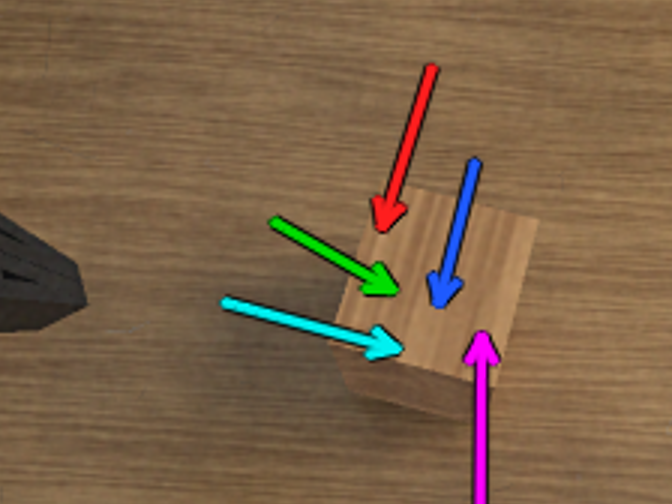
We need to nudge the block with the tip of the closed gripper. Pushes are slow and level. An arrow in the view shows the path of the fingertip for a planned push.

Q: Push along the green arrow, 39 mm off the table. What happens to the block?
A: It slides along with almost no turn.
